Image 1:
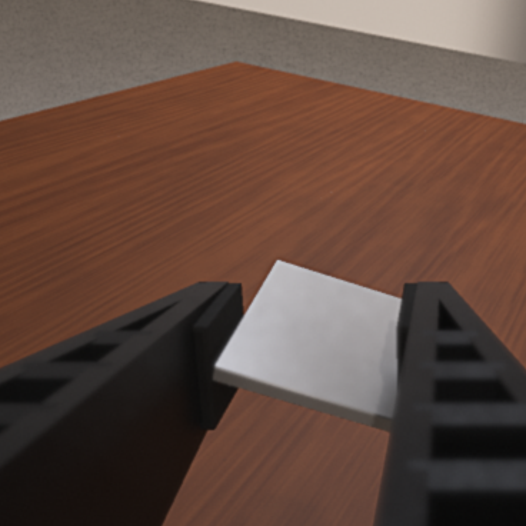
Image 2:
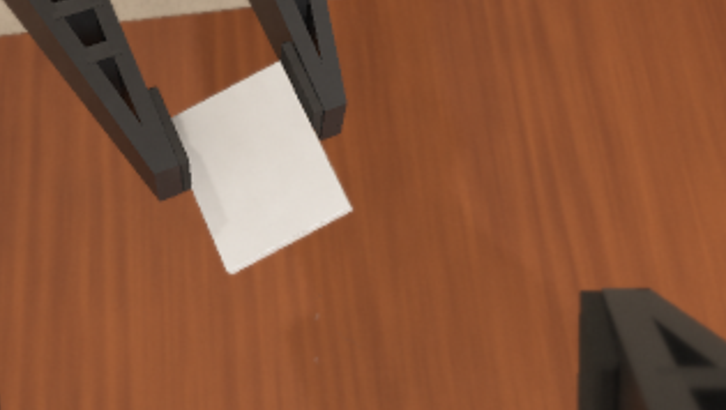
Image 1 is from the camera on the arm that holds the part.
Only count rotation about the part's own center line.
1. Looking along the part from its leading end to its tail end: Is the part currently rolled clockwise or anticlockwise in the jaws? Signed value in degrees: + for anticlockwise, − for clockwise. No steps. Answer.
19
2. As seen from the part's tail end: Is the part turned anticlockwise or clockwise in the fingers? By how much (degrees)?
19 degrees clockwise
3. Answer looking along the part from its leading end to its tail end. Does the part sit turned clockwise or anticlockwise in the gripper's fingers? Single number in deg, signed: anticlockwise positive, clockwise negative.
19
